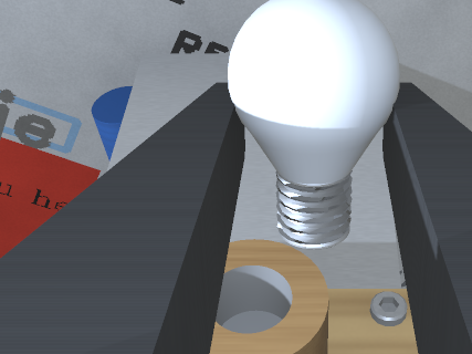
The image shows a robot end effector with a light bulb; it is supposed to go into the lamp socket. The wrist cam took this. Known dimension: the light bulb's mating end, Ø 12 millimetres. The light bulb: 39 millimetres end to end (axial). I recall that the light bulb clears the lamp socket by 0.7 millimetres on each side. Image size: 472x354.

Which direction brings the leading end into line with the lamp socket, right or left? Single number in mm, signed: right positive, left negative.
-10.6

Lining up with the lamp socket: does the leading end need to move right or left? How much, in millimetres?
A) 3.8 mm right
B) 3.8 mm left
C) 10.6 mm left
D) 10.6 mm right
C

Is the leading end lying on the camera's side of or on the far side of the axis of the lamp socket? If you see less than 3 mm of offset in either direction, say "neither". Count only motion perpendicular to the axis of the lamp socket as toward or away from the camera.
far side

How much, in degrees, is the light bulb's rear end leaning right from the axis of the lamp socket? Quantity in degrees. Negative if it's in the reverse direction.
1

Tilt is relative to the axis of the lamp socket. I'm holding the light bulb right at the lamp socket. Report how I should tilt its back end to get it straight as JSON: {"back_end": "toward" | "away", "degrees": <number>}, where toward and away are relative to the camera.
{"back_end": "toward", "degrees": 13}

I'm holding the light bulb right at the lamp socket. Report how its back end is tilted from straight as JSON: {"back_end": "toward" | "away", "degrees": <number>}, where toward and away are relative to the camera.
{"back_end": "away", "degrees": 13}

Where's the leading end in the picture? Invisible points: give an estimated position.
(314, 229)

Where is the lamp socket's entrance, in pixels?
(249, 297)

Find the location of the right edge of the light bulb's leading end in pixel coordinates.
(349, 228)

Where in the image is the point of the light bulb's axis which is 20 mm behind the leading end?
(313, 117)

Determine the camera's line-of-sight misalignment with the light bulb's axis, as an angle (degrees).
56

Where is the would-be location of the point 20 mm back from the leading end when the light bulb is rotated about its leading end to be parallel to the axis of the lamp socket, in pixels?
(314, 134)

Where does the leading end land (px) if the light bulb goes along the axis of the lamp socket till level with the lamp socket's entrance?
(314, 258)
